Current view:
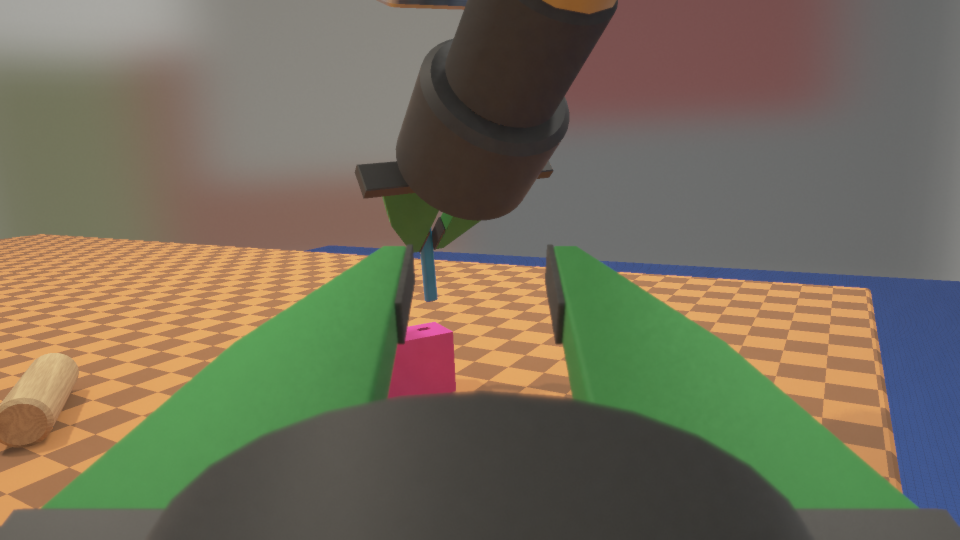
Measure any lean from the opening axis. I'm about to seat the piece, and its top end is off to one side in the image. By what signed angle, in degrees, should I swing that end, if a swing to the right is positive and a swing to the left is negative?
2°
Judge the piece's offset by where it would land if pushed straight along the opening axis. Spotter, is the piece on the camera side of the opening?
No
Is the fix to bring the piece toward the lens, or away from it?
Toward the lens, 4.0 mm.
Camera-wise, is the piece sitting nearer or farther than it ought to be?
farther
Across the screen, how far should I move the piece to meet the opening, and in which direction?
4.8 mm to the left
